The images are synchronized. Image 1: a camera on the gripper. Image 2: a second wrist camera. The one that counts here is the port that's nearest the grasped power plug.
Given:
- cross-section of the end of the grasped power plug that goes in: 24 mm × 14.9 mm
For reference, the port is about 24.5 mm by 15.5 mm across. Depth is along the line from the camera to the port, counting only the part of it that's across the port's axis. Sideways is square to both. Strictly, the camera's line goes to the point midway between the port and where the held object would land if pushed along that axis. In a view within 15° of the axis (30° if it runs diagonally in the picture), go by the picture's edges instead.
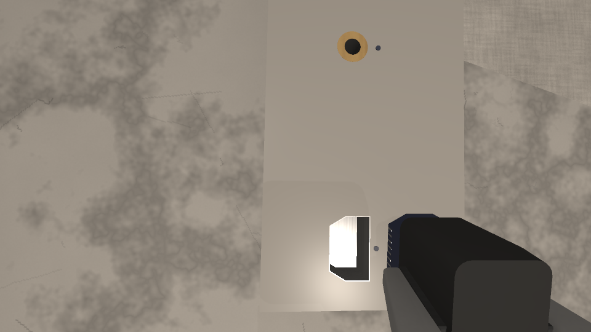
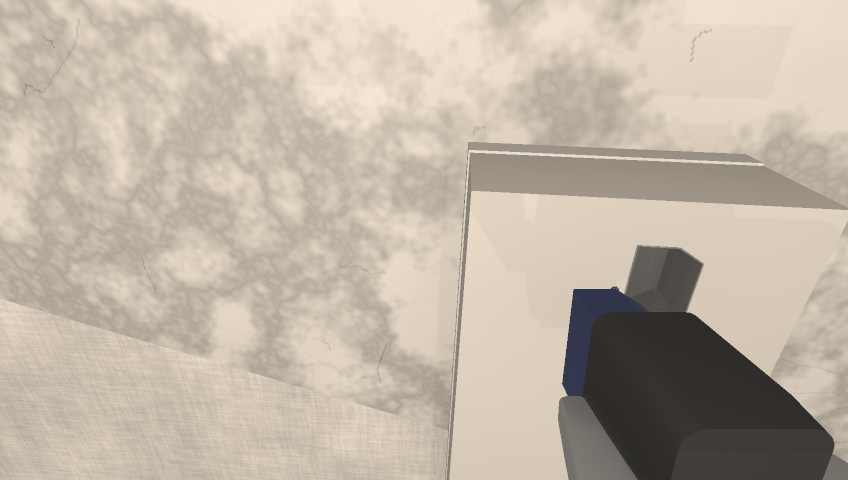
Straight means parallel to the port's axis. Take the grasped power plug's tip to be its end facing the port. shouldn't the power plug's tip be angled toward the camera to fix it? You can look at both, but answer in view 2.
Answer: yes
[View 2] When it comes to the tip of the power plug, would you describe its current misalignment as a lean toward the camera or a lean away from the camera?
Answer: Away
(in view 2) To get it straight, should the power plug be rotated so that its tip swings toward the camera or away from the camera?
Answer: Toward the camera
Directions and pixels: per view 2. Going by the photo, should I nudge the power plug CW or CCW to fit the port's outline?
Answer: Nudge it 2° CW.
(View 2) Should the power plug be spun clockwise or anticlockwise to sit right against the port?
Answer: clockwise
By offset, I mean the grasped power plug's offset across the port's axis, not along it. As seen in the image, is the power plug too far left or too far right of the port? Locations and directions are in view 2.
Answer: Too far left
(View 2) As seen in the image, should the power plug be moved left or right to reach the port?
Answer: Right
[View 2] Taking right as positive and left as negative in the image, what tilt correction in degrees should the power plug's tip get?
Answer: 8°
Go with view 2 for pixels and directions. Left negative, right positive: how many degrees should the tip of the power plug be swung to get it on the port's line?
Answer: 8°
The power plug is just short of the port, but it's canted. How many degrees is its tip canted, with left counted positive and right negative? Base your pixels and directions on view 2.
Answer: +8°
